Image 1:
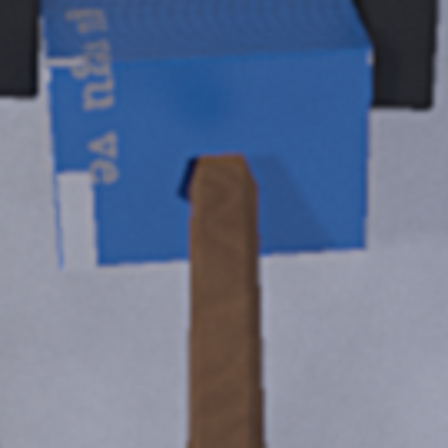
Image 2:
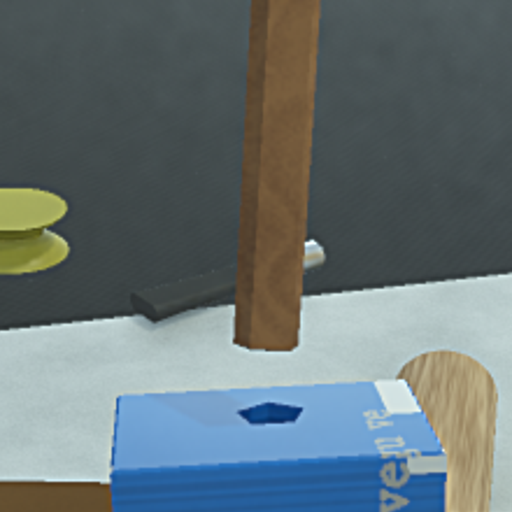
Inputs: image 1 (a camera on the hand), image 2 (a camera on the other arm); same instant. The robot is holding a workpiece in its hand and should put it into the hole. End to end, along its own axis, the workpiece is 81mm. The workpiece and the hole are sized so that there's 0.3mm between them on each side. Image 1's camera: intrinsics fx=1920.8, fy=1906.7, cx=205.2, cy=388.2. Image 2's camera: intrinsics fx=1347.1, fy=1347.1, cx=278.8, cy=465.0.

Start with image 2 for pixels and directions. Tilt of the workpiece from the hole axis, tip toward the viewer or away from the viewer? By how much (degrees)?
9° toward
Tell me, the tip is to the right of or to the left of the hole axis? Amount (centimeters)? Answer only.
0.01 cm left
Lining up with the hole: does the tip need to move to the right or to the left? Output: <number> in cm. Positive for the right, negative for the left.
0.01
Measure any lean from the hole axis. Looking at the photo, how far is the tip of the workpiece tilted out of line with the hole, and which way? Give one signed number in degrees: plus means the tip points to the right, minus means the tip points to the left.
-5°
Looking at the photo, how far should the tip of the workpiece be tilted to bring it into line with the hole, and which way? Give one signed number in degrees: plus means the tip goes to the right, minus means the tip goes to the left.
5°
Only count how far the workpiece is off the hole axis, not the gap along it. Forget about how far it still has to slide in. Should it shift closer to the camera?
No
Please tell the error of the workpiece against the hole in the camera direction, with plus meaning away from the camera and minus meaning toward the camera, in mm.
-5.2 mm
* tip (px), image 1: (223, 177)
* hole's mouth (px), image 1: (210, 183)
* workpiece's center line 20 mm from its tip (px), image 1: (224, 298)
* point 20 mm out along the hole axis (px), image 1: (231, 272)
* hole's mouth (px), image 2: (270, 413)
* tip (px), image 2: (267, 347)
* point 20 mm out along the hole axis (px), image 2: (264, 232)
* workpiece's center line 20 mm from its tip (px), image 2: (278, 148)
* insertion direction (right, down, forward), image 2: [0.03, 0.93, 0.37]
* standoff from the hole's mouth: 0.92 cm
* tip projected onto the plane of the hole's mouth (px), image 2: (270, 430)
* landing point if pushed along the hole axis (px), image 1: (214, 139)
